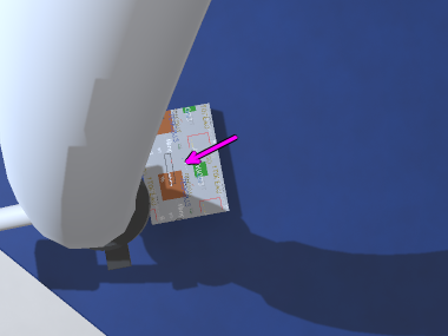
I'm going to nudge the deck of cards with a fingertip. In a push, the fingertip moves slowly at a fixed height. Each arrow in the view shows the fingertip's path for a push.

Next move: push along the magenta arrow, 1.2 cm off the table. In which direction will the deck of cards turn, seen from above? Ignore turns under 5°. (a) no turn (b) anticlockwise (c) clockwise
a
